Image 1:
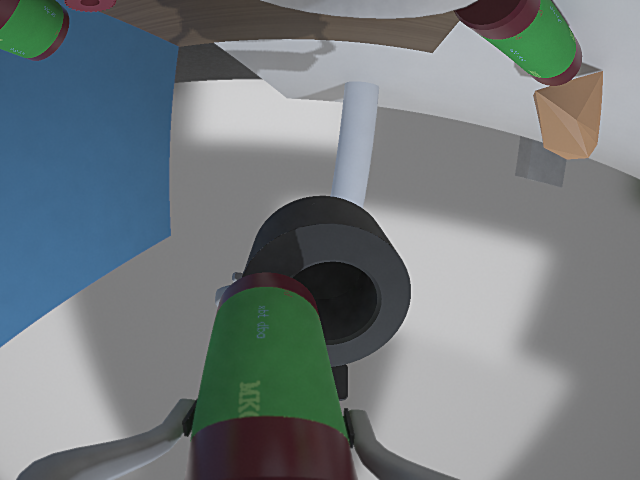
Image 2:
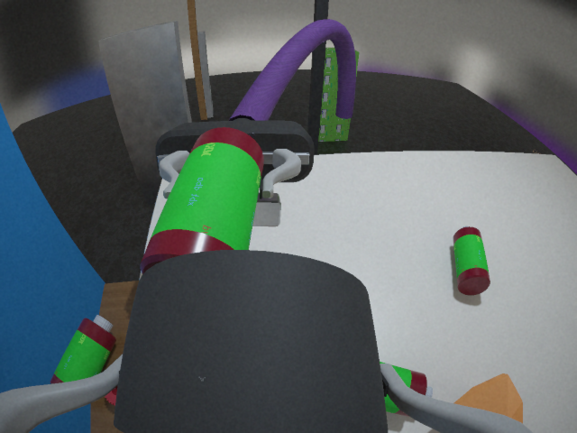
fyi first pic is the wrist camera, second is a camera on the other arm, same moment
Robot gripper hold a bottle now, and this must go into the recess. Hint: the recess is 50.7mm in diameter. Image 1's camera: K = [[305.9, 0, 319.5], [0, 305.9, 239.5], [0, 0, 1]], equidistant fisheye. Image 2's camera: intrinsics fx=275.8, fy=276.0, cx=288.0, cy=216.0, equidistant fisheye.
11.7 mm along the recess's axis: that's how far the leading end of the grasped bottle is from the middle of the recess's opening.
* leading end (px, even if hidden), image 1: (267, 313)
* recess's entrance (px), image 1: (330, 306)
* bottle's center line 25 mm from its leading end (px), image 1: (267, 349)
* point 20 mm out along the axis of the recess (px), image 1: (334, 330)
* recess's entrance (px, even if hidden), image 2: (258, 312)
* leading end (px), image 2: (188, 287)
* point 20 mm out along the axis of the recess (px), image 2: (259, 270)
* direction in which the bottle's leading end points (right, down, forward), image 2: [-0.05, 0.75, -0.66]
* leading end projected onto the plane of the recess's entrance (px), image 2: (185, 311)
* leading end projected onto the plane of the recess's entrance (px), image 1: (269, 300)
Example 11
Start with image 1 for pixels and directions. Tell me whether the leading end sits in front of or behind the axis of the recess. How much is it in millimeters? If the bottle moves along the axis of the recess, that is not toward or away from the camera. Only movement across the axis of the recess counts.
4.1 mm in front
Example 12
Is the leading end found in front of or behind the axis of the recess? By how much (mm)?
4.1 mm in front
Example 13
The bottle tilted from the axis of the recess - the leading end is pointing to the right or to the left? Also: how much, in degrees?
4.5° left
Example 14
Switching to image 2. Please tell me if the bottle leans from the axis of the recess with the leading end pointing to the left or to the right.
left
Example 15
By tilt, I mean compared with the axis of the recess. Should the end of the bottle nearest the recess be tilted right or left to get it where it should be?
right
